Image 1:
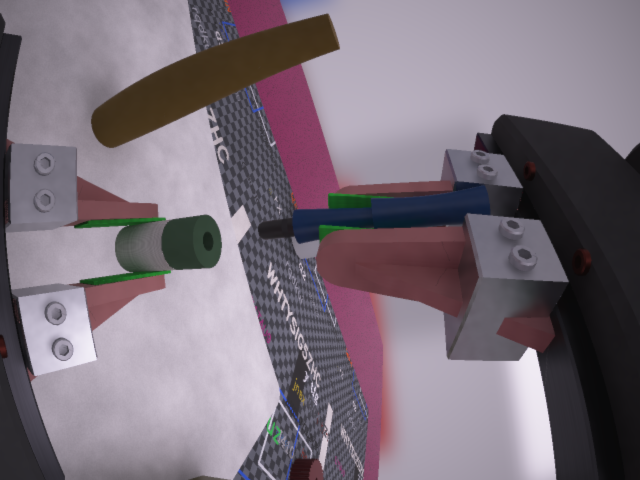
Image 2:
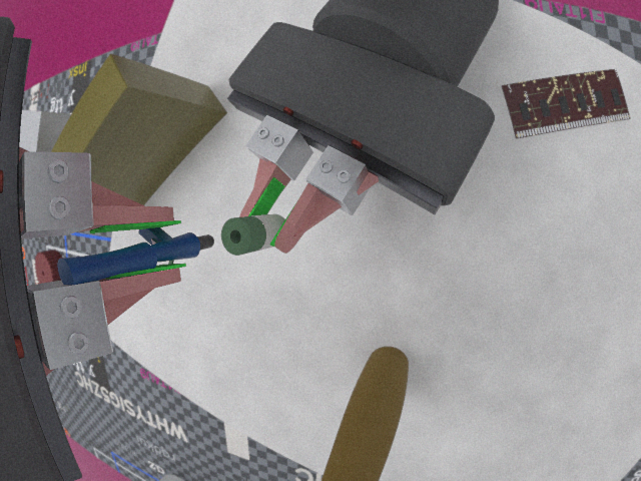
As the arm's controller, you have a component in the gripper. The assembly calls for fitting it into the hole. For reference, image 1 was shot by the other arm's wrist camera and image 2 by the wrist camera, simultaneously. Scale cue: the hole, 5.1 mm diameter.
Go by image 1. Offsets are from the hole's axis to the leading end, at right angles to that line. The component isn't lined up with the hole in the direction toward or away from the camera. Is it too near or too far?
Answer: Too near
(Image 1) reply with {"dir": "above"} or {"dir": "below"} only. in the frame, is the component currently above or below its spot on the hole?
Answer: {"dir": "above"}
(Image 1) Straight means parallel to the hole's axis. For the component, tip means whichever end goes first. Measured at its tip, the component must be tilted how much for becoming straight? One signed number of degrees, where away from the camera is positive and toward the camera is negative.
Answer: +2°
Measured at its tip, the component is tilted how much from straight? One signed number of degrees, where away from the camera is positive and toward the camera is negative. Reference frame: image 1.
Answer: -2°
